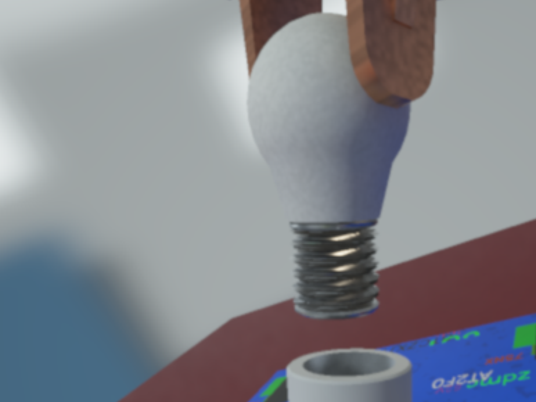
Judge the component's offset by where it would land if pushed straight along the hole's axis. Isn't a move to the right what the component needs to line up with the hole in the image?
Yes
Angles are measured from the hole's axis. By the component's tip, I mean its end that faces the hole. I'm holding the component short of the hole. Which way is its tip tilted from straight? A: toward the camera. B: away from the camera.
B
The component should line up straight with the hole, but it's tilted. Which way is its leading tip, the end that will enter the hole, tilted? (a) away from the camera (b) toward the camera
a
